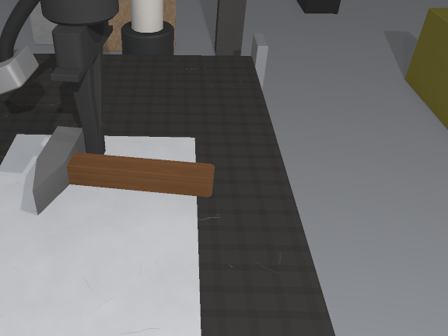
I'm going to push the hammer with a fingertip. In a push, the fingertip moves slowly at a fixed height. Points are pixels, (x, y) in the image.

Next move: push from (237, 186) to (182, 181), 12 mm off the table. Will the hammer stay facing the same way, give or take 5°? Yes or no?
Yes
